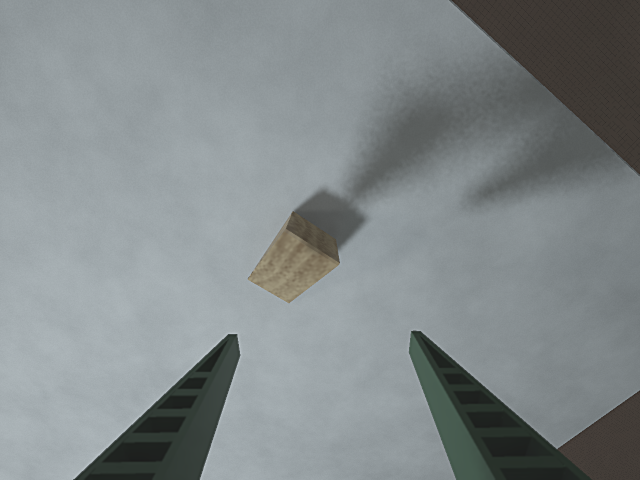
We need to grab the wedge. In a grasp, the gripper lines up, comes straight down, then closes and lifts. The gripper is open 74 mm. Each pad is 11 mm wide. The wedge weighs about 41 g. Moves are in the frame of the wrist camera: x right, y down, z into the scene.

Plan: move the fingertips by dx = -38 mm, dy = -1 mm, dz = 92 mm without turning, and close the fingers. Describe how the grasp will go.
A finger catches its edge, and pushes it aside.

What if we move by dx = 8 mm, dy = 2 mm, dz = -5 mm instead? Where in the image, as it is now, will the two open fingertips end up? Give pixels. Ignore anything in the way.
(254, 353) and (432, 350)

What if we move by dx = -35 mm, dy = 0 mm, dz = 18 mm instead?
(179, 330) and (326, 327)
